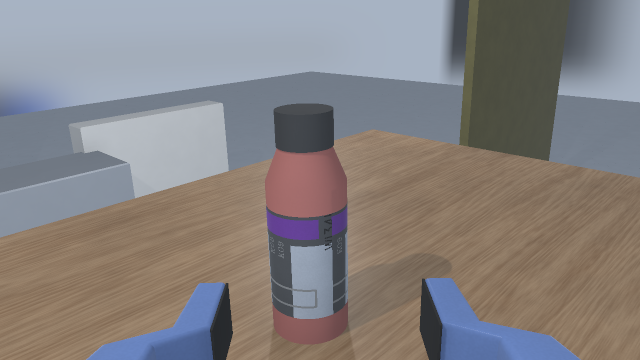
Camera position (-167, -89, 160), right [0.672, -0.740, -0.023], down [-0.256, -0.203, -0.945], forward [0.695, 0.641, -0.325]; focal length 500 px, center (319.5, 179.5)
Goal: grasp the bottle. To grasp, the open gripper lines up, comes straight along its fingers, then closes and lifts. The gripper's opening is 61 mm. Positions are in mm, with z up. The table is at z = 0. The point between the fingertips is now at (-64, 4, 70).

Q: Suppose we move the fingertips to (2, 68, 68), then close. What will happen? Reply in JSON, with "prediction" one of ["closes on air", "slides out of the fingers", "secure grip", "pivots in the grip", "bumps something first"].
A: {"prediction": "secure grip"}
